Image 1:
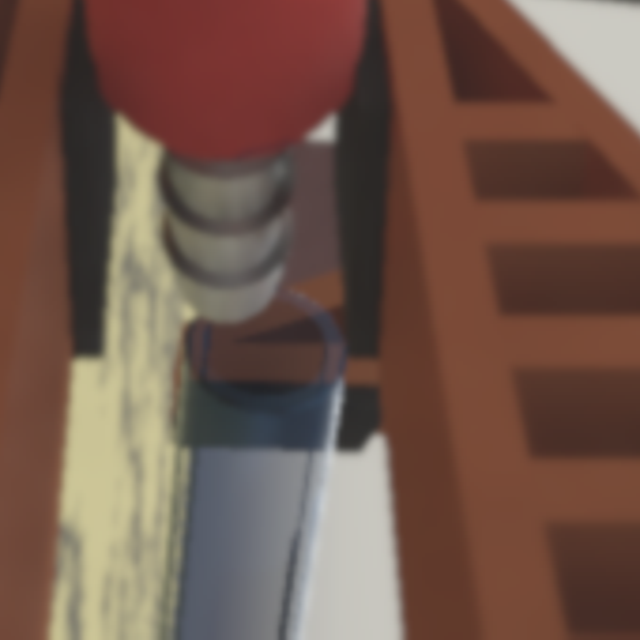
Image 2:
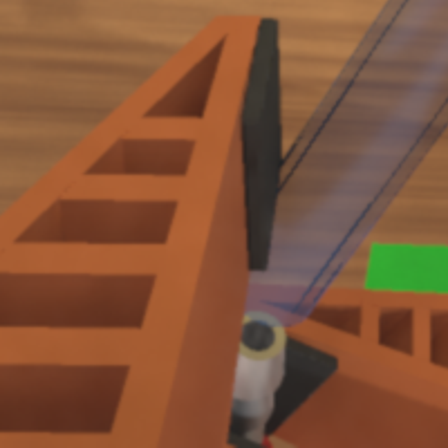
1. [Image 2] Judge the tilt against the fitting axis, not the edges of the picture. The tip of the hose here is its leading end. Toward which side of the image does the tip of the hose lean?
Left

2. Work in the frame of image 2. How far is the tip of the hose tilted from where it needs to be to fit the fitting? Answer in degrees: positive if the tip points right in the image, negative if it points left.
-15°

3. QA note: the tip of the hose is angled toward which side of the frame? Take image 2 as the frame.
Left

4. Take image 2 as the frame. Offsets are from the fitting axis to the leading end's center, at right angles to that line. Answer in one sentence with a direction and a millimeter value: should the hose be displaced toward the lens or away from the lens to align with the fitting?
It should be displaced 2.8 mm away from the lens.

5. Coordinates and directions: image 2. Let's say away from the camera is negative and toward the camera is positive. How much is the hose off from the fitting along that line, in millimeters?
+2.8 mm

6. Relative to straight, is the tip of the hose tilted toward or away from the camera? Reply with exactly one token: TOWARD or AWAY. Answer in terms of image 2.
TOWARD

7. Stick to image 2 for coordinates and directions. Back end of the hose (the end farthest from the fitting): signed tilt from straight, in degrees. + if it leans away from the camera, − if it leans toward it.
6°

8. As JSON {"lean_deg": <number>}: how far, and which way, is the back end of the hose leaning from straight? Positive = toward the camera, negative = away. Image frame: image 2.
{"lean_deg": -6}

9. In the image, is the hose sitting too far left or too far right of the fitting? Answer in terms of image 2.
Left

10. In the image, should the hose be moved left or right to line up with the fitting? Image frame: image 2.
Right

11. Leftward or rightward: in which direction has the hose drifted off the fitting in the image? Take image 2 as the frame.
Leftward
